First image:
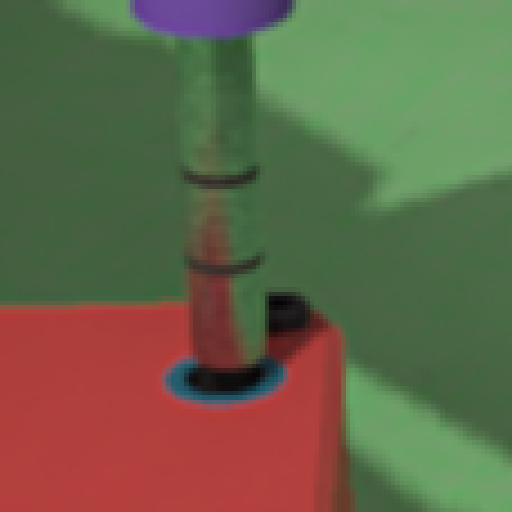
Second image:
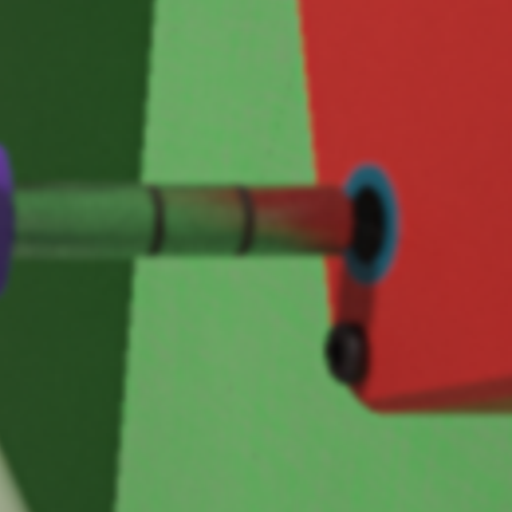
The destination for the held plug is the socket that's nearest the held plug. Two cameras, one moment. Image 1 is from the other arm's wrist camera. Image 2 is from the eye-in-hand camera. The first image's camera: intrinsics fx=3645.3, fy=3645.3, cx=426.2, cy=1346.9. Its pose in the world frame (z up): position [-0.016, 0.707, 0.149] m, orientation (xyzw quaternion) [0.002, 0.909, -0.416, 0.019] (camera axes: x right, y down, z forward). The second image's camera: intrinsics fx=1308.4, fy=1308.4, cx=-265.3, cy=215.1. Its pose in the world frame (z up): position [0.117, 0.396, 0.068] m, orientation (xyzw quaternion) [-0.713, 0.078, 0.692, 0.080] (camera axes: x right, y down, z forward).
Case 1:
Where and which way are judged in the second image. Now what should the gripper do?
Shift the held plug 1 mm closer to the camera. Then guide it straight in.
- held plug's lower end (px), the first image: (228, 361)
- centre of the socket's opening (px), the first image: (225, 377)
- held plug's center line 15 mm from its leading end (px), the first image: (221, 190)
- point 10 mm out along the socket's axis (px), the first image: (216, 265)
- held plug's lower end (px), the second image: (345, 220)
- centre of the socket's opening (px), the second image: (367, 224)
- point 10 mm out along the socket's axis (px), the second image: (251, 223)
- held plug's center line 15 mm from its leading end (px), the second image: (171, 220)
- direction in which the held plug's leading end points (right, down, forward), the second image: [1.00, 0.00, 0.00]
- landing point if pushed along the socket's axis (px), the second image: (364, 220)
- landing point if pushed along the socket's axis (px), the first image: (229, 379)
